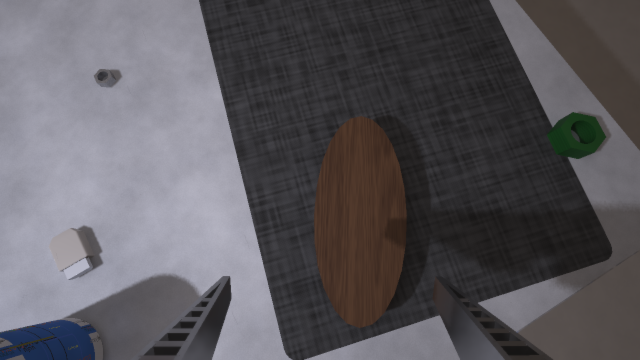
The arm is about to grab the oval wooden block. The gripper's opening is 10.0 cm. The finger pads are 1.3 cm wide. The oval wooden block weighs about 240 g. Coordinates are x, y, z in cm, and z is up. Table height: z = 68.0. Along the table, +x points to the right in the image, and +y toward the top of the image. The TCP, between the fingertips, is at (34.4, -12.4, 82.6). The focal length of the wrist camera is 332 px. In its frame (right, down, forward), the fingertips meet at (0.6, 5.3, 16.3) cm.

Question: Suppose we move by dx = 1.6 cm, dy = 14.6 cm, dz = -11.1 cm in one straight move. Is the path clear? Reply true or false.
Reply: true

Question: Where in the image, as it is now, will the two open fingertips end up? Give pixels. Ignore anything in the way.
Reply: (287, 113) and (395, 115)

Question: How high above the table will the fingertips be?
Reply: 3.4 cm

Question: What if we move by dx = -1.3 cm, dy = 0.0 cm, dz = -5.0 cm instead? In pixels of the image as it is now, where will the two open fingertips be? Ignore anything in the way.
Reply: (229, 282) and (385, 282)
